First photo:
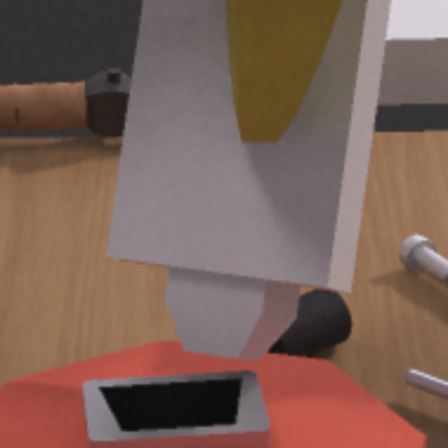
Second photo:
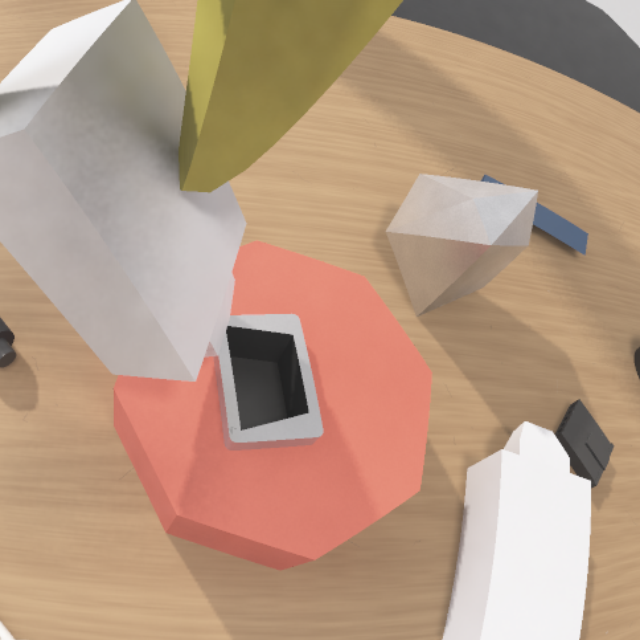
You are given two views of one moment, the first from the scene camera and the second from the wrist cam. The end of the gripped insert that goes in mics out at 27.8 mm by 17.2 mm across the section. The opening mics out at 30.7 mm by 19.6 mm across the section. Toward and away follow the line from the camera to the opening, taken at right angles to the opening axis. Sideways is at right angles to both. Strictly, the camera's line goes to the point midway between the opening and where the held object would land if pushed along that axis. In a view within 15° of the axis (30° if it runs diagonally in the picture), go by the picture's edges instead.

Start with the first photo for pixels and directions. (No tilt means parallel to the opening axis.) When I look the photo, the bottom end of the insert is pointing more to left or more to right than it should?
left
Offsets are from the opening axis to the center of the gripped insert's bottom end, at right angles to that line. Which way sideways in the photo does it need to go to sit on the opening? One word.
left
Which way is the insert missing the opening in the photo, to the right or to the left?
It's missing it to the right.
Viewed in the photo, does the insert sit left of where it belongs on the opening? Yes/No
No
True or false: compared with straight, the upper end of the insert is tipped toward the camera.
False
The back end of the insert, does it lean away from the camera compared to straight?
Yes
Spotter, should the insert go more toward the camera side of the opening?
Yes
